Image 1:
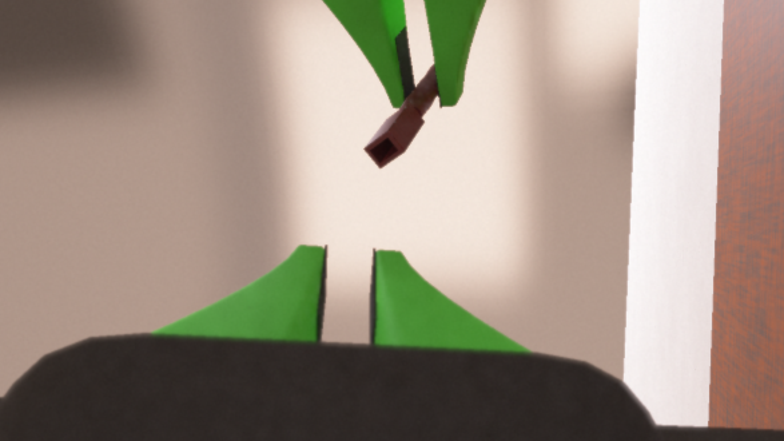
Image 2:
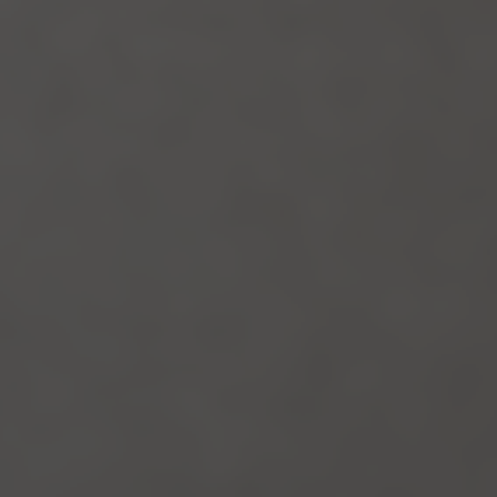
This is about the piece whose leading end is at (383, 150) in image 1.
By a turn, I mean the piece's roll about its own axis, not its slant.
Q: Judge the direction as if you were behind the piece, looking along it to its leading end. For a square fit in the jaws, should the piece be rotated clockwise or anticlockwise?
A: Anticlockwise

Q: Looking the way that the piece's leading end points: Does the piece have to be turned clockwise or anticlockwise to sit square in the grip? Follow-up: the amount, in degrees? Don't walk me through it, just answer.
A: Anticlockwise, 32°

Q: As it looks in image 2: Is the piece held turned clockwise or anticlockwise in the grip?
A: Clockwise

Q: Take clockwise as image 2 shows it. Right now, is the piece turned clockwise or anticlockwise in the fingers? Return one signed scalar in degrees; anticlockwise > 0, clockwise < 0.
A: -32

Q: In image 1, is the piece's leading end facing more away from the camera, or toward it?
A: Toward
